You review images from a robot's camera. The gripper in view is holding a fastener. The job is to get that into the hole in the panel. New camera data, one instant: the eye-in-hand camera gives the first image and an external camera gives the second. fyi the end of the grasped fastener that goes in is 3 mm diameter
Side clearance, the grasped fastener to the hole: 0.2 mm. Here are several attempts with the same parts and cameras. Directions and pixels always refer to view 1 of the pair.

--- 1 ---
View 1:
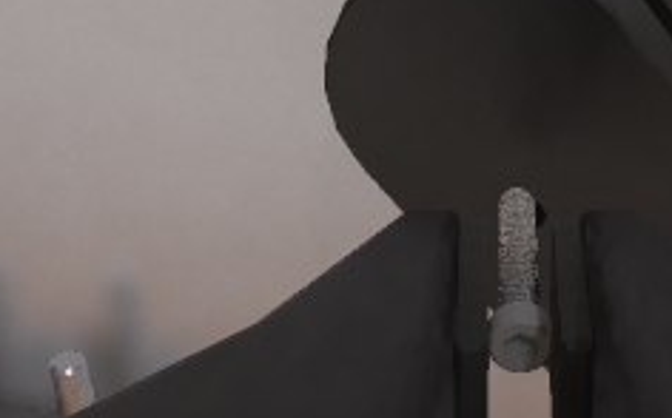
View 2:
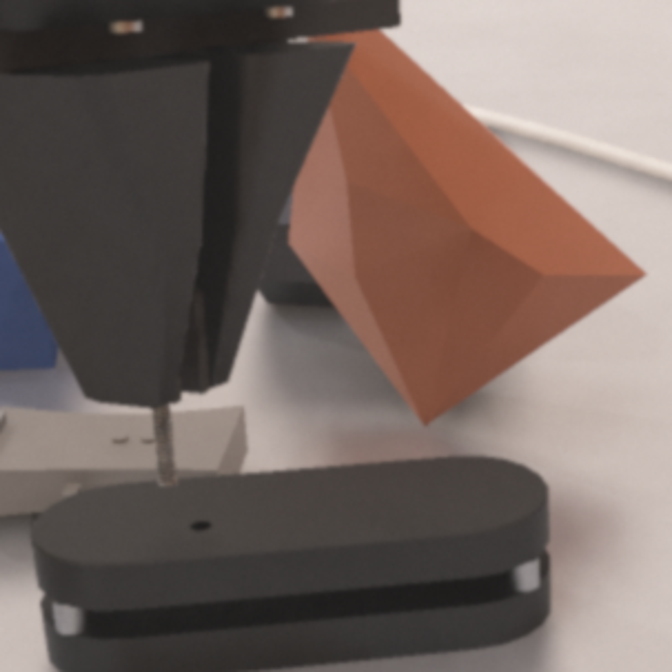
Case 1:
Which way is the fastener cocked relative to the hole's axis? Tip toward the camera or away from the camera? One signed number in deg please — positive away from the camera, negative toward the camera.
7
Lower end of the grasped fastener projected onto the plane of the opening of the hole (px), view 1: (526, 163)

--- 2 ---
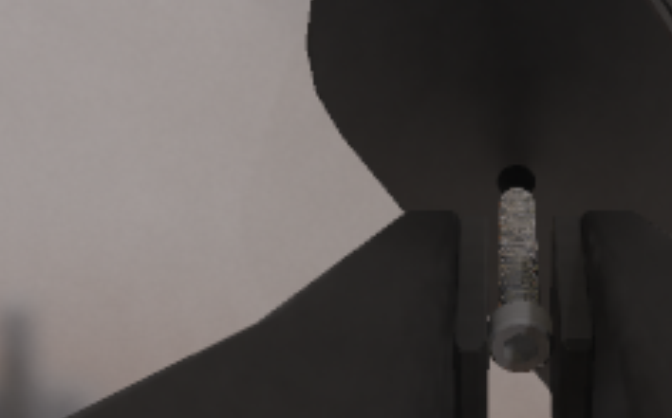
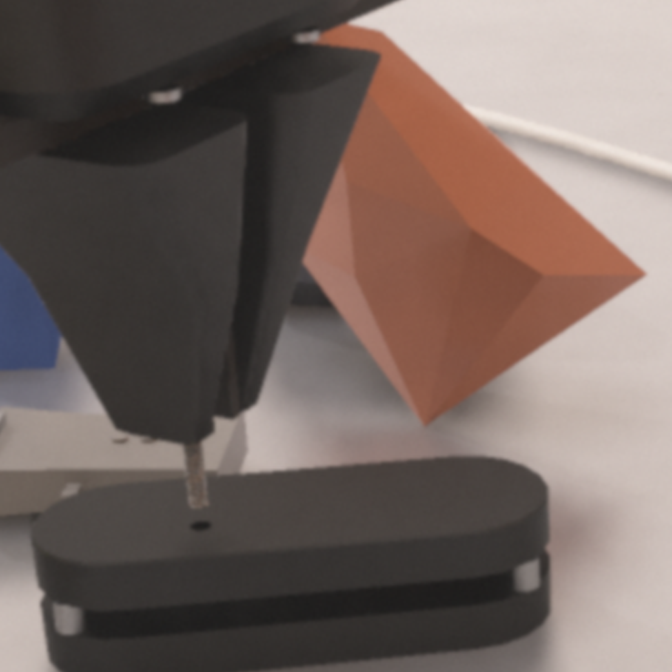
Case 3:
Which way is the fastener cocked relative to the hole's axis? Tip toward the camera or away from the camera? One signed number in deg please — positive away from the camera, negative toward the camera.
0
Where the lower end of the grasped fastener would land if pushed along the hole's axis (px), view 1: (516, 182)

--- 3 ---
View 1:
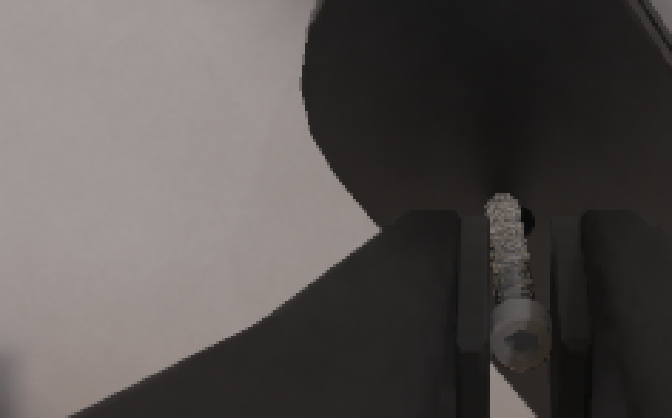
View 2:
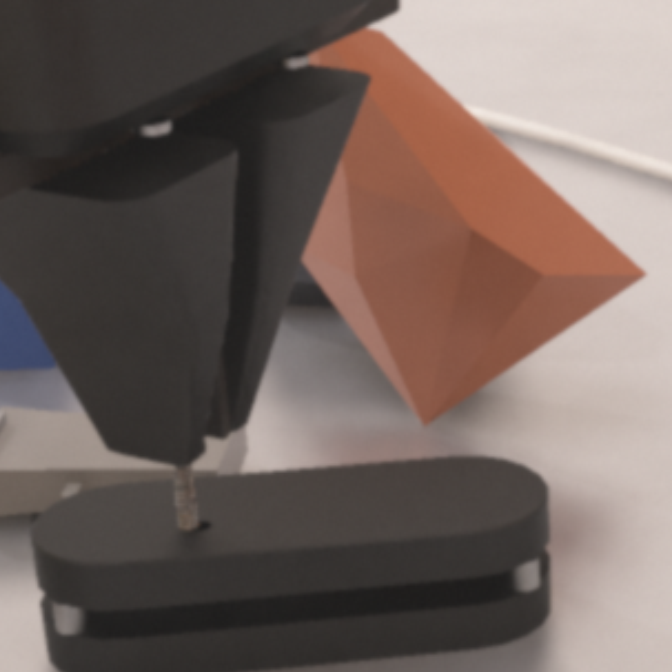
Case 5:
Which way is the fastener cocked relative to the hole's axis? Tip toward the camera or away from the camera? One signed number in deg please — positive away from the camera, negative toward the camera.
1
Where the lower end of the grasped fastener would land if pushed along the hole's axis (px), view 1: (502, 207)

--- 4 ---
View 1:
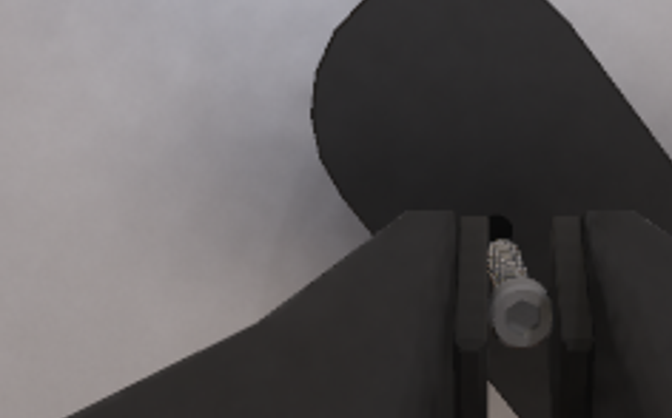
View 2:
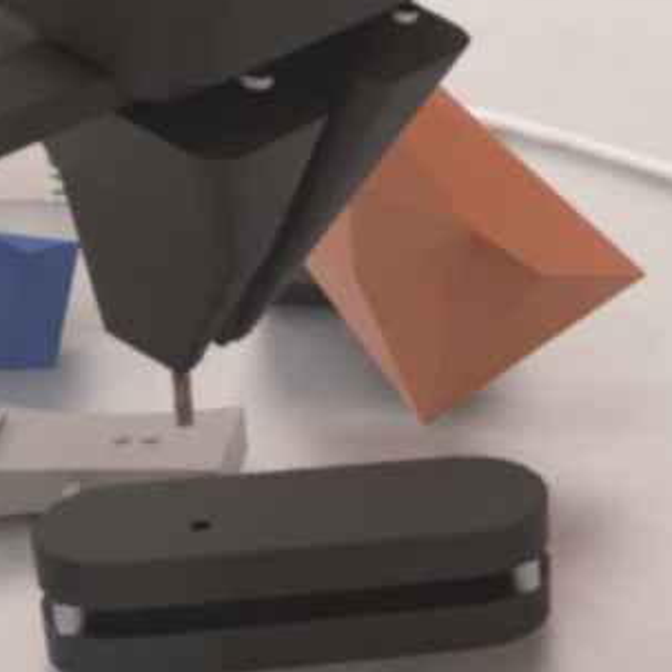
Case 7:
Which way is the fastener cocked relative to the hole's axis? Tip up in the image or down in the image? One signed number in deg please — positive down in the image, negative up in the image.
0
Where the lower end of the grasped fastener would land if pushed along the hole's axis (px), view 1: (496, 221)

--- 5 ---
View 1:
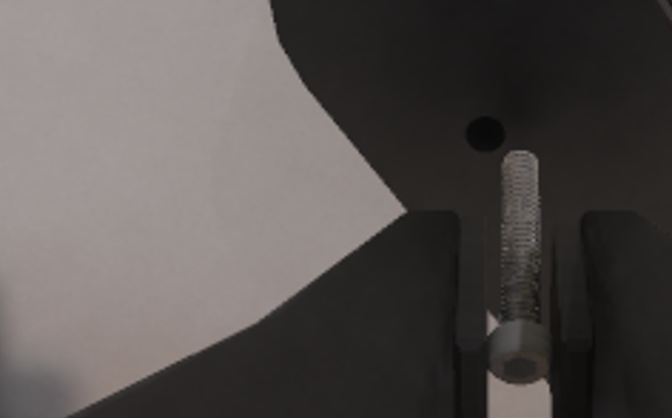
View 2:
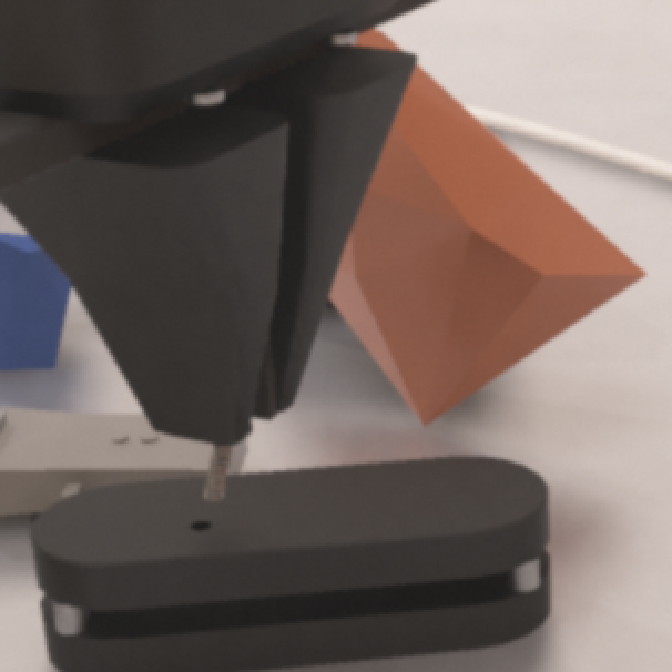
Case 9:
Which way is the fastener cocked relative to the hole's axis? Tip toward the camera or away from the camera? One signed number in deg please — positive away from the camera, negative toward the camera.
-17
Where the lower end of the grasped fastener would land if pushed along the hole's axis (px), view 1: (519, 141)
